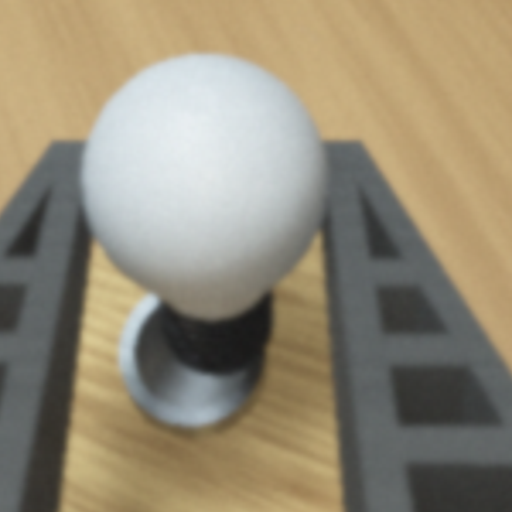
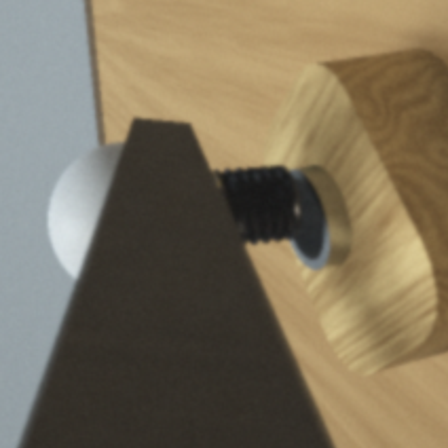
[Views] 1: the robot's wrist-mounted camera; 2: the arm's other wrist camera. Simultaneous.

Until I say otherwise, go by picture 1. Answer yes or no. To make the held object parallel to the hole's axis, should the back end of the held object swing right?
no

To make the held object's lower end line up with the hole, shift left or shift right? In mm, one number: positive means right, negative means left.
-4

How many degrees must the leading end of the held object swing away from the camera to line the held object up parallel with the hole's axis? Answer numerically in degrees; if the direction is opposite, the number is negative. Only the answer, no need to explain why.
5

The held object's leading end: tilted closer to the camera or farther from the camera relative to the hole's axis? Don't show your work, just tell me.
closer
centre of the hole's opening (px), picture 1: x=192, y=348
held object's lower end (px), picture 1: x=217, y=324
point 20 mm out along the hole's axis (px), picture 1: x=174, y=274
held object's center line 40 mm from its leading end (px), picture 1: x=199, y=117
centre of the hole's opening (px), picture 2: x=303, y=218
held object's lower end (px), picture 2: x=286, y=202
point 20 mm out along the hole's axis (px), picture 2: x=200, y=240
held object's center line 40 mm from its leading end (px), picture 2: x=65, y=222
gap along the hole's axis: 3 mm
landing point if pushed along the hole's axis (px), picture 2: x=301, y=199
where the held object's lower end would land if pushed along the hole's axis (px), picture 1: x=219, y=335

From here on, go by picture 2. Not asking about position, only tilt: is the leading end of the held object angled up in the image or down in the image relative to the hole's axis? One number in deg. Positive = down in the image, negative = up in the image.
6
